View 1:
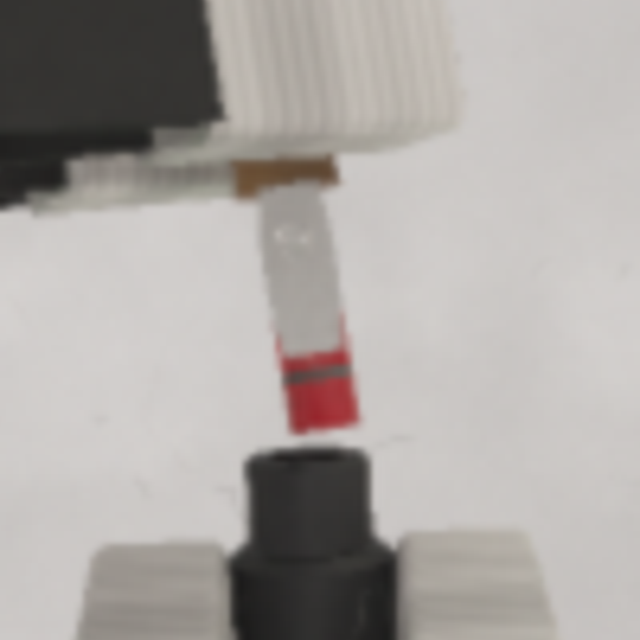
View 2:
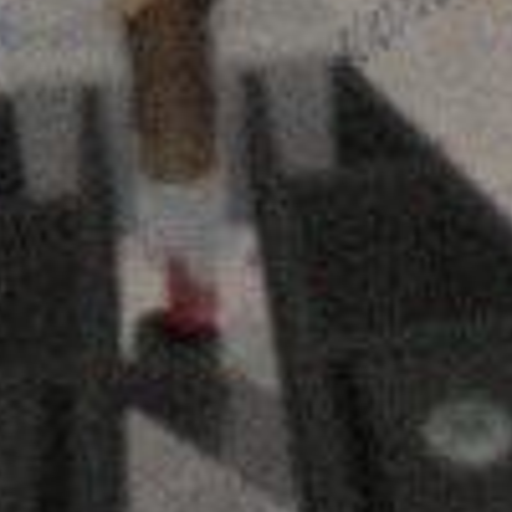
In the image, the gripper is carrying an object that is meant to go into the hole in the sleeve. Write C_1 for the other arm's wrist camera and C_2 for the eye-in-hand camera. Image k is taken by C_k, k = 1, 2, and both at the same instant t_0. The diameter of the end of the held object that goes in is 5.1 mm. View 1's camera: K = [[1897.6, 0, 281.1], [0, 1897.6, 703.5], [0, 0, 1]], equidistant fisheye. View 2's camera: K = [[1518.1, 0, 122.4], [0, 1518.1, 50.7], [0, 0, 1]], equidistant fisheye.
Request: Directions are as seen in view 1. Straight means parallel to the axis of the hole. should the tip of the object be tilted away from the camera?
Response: yes

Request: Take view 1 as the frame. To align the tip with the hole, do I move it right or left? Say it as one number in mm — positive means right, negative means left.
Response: -1.4

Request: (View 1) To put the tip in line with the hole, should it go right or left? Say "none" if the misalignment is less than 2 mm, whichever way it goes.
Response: none

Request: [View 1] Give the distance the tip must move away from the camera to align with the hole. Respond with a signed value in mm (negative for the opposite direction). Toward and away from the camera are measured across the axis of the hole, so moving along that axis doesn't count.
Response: +0.7

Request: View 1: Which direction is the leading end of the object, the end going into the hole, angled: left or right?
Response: right

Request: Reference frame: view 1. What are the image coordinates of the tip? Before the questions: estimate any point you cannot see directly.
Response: (325, 430)

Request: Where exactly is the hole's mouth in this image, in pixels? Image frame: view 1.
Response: (307, 455)

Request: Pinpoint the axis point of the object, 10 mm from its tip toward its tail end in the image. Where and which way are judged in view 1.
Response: (303, 289)

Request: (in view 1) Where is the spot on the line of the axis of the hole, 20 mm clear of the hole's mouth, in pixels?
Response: (293, 170)

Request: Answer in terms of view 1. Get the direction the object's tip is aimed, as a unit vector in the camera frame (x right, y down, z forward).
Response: [0.15, 0.98, 0.14]

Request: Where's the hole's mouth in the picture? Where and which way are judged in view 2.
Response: (178, 329)

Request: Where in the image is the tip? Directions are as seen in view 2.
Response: (194, 311)

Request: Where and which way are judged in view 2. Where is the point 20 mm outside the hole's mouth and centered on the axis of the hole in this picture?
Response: (200, 153)

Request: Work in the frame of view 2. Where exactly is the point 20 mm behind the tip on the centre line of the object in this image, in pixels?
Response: (176, 134)

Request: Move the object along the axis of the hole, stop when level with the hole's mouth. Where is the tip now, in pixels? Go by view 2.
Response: (192, 325)

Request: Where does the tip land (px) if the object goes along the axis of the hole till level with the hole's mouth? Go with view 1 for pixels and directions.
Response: (327, 455)

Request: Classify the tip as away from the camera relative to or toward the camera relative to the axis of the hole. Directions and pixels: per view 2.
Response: Away

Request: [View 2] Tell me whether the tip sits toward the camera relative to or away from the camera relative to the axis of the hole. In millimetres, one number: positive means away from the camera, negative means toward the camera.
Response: +1.0

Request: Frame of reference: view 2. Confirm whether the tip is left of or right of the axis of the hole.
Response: Right
